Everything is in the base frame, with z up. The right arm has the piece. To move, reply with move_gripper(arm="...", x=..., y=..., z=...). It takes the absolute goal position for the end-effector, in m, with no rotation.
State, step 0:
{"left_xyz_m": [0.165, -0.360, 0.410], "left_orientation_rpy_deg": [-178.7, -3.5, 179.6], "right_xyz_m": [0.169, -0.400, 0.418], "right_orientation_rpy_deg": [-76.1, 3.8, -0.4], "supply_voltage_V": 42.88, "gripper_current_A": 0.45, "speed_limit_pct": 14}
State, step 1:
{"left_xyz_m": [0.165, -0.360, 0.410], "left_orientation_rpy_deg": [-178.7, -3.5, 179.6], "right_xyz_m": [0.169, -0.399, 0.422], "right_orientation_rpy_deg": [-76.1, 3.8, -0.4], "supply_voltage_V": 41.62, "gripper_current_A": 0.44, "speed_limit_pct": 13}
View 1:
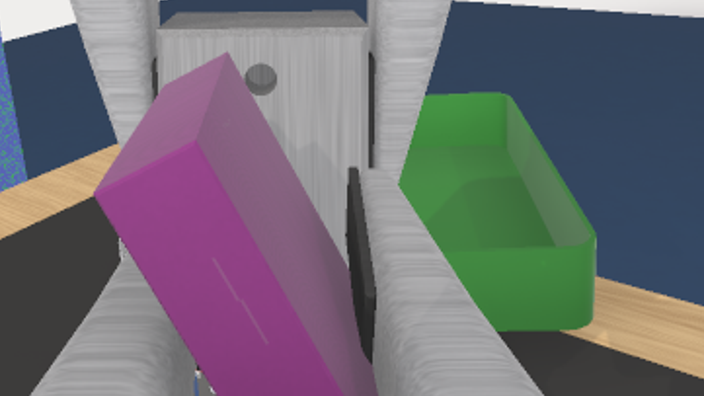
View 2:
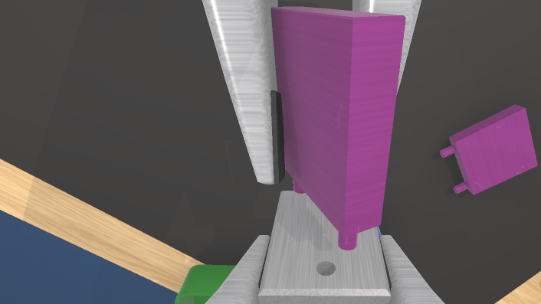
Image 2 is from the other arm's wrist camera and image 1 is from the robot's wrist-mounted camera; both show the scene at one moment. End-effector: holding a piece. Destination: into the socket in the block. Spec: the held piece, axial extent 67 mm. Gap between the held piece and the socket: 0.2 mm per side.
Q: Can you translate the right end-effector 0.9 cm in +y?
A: move_gripper(arm="right", x=0.169, y=-0.390, z=0.422)
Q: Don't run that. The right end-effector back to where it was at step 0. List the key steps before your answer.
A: Now at [0.169, -0.399, 0.422]
Move by [0.000, -0.001, -0.004]
x: 0.169 + 0.000 = 0.169
y: -0.399 - 0.001 = -0.400
z: 0.422 - 0.004 = 0.418
So: move_gripper(arm="right", x=0.169, y=-0.400, z=0.418)
